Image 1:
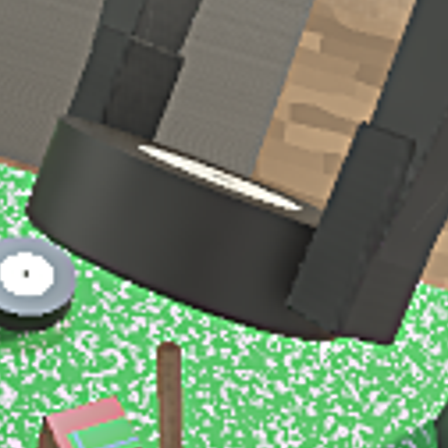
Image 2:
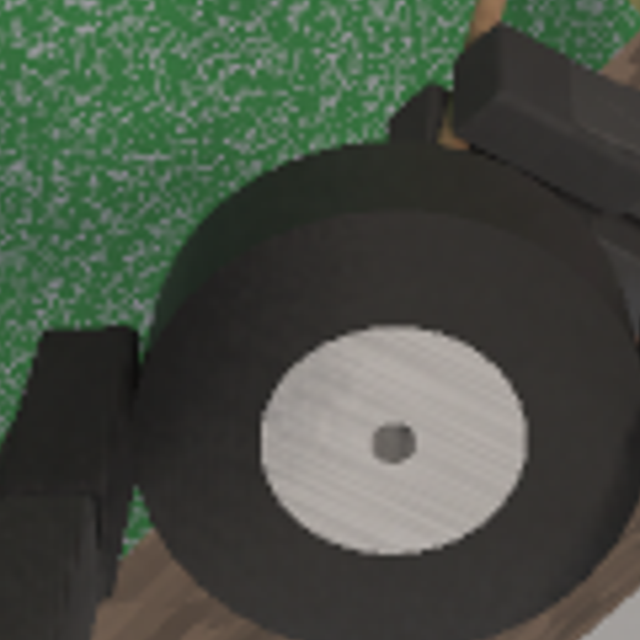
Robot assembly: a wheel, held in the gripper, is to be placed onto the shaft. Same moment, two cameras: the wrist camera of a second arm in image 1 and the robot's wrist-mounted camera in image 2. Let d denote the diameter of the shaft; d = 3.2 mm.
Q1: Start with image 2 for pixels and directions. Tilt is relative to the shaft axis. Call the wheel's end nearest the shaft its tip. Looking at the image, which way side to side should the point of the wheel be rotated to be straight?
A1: Right

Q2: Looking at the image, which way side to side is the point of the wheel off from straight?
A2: Left

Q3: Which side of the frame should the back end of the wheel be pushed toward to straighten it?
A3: Left

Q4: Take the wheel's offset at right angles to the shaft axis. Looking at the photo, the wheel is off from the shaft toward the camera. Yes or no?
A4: Yes

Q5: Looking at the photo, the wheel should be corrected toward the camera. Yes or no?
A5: No

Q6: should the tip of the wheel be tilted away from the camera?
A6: no

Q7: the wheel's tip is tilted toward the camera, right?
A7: no

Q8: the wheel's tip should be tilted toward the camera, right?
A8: yes
